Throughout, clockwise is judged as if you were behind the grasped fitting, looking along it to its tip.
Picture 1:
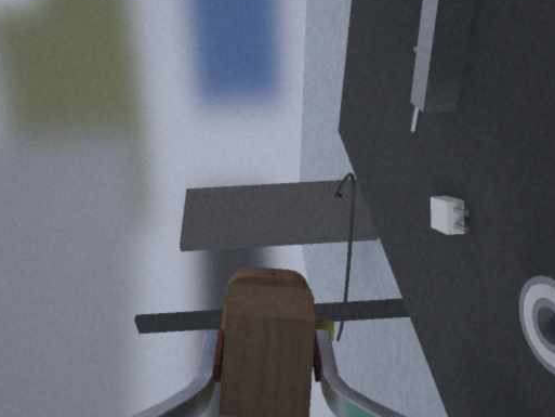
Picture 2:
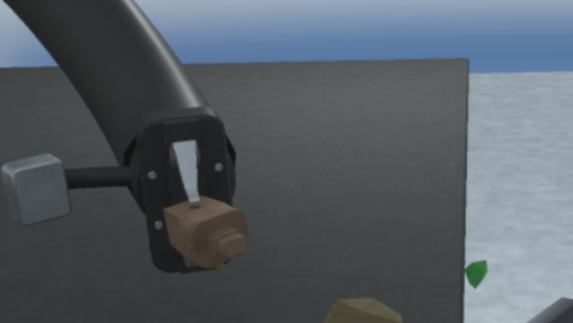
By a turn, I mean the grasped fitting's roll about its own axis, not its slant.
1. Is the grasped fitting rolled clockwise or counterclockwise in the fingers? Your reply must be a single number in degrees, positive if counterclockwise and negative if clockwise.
-5
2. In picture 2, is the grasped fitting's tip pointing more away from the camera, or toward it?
toward
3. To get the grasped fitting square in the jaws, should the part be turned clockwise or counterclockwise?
counterclockwise
